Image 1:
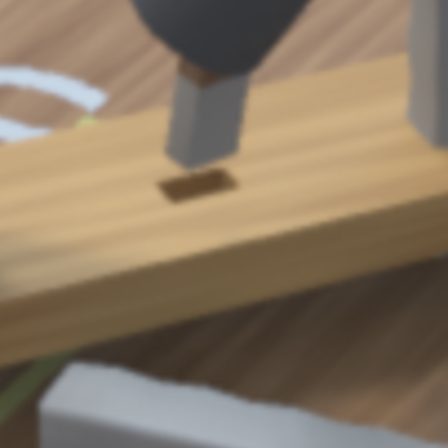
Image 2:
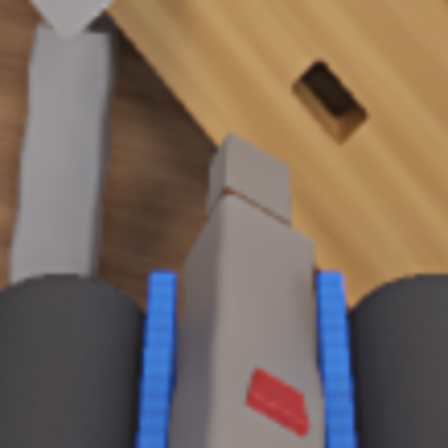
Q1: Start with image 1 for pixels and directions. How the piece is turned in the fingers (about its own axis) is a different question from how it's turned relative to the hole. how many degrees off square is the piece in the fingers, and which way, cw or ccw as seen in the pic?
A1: 29° cw
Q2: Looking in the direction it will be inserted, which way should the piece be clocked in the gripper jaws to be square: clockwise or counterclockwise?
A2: Counterclockwise
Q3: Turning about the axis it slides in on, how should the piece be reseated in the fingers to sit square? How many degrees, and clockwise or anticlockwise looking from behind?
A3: 29 degrees anticlockwise
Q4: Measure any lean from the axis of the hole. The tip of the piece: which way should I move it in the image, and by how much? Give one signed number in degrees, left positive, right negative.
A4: -8°
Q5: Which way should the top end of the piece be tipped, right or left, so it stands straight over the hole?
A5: It should be tipped left.
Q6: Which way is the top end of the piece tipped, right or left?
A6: It's tipped right.
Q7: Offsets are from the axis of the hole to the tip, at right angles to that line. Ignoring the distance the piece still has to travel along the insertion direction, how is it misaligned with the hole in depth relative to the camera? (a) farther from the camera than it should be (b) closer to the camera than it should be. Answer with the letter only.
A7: b
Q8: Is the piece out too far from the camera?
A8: No
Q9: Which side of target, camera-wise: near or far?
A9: Near.
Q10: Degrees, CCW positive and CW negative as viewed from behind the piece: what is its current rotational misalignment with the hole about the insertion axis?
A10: 18°
